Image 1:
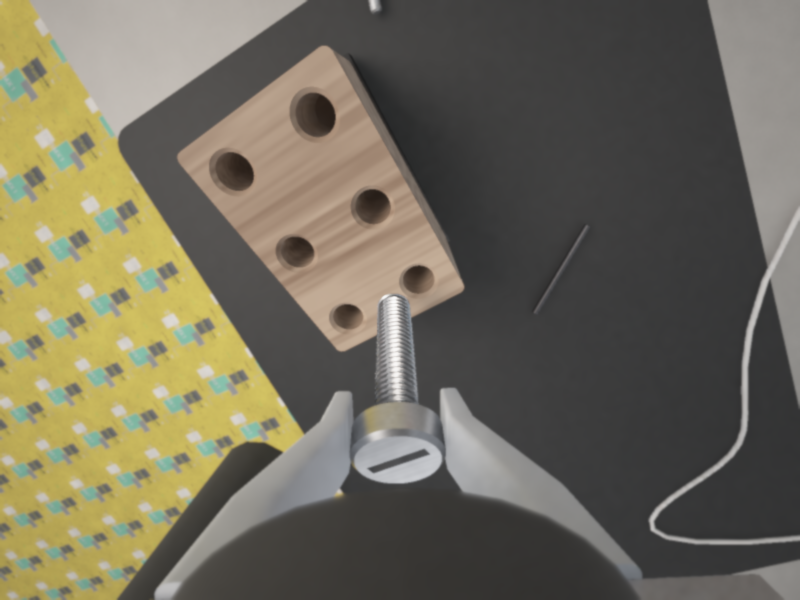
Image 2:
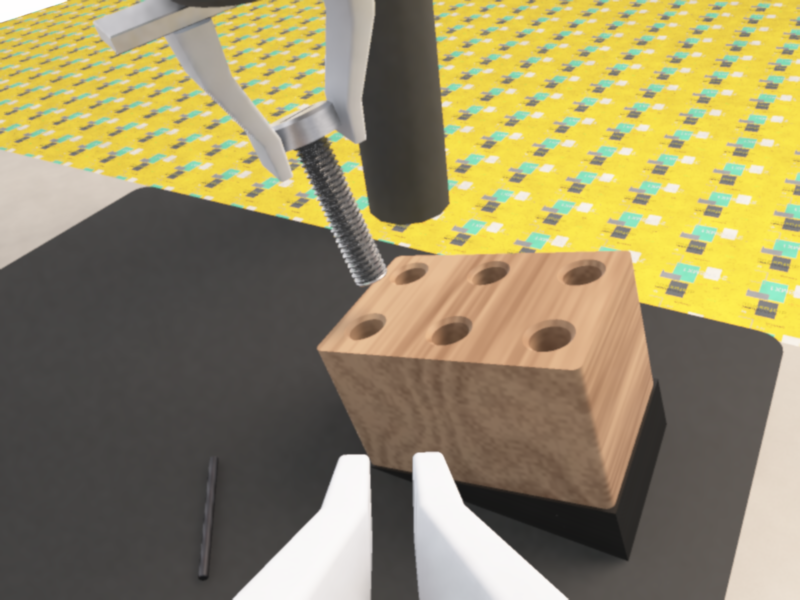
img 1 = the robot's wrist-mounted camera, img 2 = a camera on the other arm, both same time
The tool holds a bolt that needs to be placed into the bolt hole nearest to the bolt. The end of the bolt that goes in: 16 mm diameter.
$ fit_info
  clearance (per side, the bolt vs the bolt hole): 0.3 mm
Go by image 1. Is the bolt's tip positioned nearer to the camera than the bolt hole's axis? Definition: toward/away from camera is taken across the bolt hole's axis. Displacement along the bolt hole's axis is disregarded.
No
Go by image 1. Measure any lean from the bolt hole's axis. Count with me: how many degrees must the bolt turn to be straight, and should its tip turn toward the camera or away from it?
7 degrees, away from the camera.
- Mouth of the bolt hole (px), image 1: (418, 281)
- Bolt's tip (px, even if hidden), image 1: (393, 305)
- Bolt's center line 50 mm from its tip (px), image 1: (396, 387)
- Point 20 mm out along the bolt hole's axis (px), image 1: (421, 300)
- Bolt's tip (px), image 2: (372, 278)
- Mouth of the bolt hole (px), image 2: (365, 326)
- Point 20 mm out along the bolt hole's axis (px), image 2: (349, 290)
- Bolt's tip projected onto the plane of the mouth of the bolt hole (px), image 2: (384, 309)
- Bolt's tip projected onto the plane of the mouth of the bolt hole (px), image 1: (393, 288)
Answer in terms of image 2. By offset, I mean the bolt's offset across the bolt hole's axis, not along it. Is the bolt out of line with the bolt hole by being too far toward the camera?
No
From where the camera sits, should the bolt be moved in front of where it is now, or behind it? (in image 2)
in front
